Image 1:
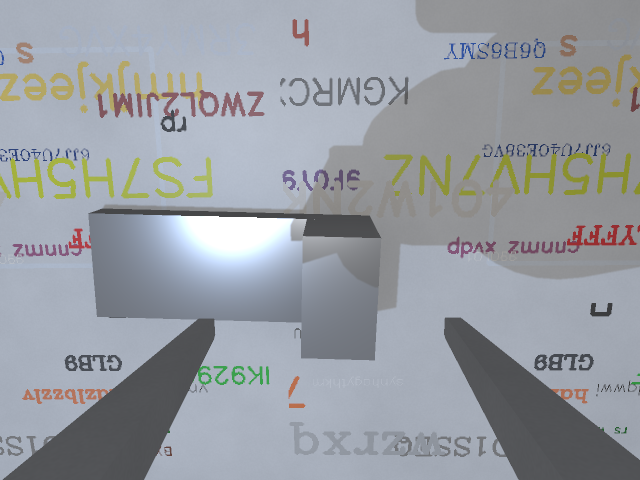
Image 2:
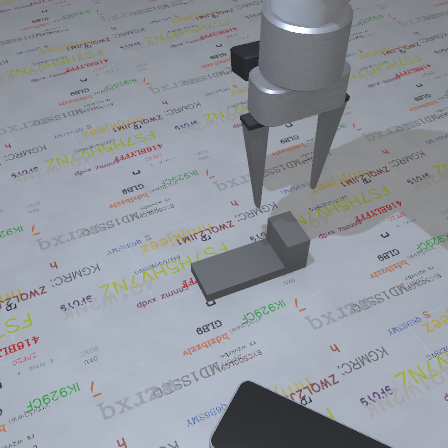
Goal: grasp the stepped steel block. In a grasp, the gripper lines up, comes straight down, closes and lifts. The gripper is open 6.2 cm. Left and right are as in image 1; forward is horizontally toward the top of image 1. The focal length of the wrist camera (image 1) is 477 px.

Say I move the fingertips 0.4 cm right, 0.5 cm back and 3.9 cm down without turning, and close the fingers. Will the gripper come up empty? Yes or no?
Yes

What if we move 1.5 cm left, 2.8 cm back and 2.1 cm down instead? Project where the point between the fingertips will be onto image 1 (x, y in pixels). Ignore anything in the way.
[282, 379]

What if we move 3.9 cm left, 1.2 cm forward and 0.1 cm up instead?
[180, 285]

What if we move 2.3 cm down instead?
[328, 297]

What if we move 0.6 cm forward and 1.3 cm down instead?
[329, 290]
